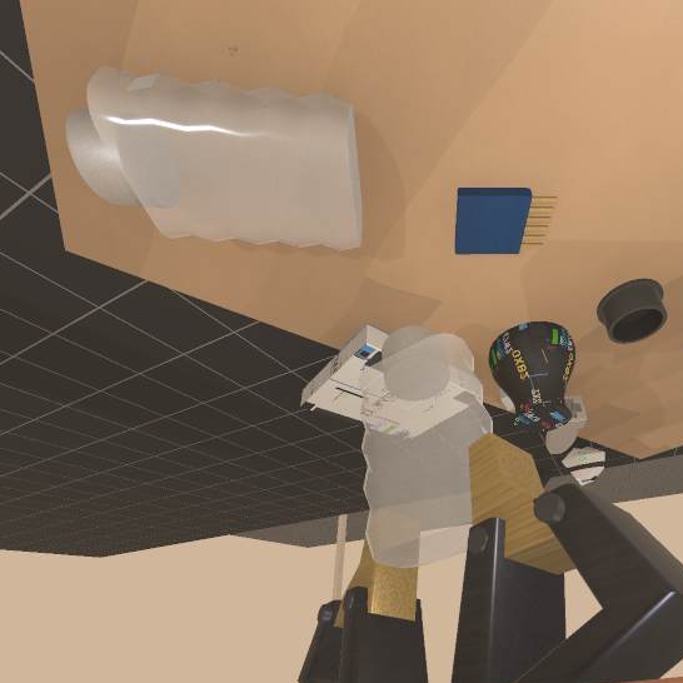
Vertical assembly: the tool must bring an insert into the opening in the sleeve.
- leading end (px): (412, 349)
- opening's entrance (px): (636, 325)
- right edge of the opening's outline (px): (662, 319)
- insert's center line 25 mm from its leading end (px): (422, 405)
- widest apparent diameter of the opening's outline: 54 px
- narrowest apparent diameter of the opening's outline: 27 px
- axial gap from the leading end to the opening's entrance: 30.9 mm
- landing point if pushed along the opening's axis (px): (411, 284)
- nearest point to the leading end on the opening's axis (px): (657, 382)
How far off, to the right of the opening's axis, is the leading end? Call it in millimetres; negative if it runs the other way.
-84.4
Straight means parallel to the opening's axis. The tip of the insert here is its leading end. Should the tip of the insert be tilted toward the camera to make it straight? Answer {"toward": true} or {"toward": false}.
{"toward": true}
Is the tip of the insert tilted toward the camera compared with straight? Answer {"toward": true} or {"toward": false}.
{"toward": false}
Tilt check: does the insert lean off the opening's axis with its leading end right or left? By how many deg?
9° left
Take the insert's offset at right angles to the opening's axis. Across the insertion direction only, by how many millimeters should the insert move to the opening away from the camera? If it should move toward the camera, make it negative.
+61.1 mm
